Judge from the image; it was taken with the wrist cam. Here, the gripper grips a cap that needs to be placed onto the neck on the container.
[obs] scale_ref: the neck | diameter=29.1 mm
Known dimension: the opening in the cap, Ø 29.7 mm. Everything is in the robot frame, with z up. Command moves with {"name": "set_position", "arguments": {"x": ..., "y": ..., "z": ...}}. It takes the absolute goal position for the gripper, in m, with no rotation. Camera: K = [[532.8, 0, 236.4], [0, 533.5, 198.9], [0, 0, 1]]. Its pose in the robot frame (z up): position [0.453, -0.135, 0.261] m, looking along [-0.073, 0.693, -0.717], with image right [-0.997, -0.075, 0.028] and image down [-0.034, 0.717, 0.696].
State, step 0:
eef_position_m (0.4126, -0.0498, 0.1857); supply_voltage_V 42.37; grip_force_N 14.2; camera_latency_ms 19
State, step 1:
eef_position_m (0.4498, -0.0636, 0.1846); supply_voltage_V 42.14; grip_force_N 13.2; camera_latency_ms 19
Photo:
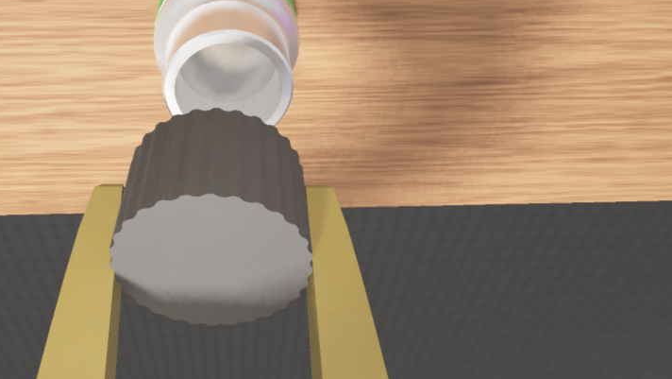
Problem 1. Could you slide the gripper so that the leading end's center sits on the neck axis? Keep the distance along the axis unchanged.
{"name": "set_position", "arguments": {"x": 0.4476, "y": -0.0713, "z": 0.1846}}

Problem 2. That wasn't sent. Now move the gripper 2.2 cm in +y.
{"name": "set_position", "arguments": {"x": 0.4498, "y": -0.0416, "z": 0.1846}}
